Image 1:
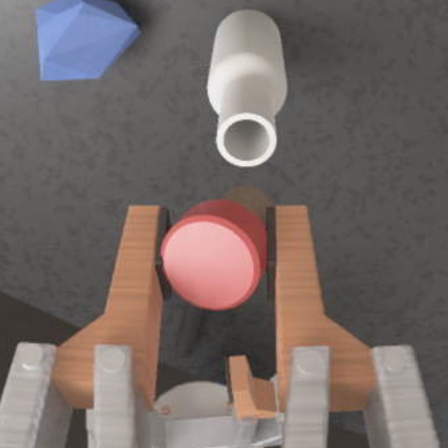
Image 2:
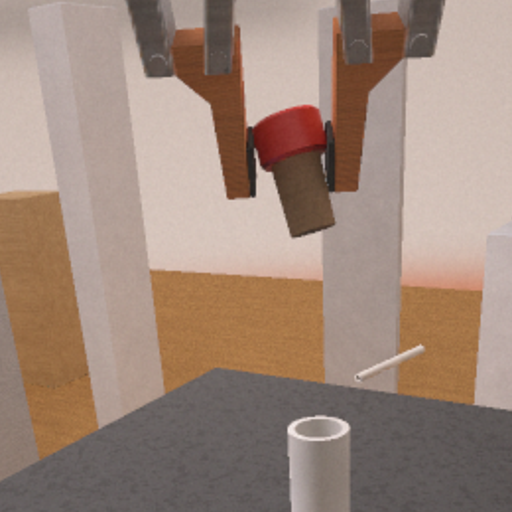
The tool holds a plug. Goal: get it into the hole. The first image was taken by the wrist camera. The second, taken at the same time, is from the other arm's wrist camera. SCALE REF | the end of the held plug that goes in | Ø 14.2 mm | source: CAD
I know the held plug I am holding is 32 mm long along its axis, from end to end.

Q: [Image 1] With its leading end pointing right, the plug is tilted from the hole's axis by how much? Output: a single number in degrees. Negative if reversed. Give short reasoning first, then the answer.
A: Leading end at x=246, y=212
30 mm back along its center line: x=210, y=262
If it were straight, that would be at x=245, y=296
The difference has a component of 35.1 px left
At about 5.13 px/mm, that's 35.1 / 5.13 = 6.8 mm
Its back end leans asin(6.8 / 30) = 13° that way, so its leading end points right
Answer: 13

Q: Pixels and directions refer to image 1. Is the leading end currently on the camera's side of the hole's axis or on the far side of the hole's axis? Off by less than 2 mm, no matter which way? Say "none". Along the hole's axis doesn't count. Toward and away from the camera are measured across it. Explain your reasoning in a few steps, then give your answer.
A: Image 1: leading end at x=246, y=212, hole at x=246, y=140
Image 2: leading end at x=313, y=231, hole at x=318, y=428
Let g be the gap along the axis, d the offset away from image 1's camera, and s the offset to the right in image 1
s ≈ 0.1 mm
In image 1 it looks 17.0 mm out along the axis: 0.45 g + 0.89 d = 17.0
In image 2 it looks 56.9 mm out along the axis: 0.92 g - 0.39 d + 0.01 s = 56.9
Solving: g = 57.6 mm, d = -10.0 mm
Answer: Camera's side

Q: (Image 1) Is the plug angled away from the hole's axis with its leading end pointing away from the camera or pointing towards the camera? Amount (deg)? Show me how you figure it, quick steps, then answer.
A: Leading end at x=246, y=212
30 mm back along its center line: x=210, y=262
If it were straight, that would be at x=245, y=296
The difference has a component of 27.7 px towards the camera
At about 3.94 px/mm, that's 27.7 / 3.94 = 7.0 mm
Its back end leans asin(7.0 / 30) = 13° that way, so its leading end points away from the camera
Answer: Away, 13°
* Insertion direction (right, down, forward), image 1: [-0.02, -0.48, 0.88]
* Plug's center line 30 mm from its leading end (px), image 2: x=285, y=124
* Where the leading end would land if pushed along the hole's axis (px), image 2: x=317, y=415
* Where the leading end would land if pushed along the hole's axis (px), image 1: x=247, y=111

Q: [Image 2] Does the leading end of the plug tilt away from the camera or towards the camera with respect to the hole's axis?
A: Towards
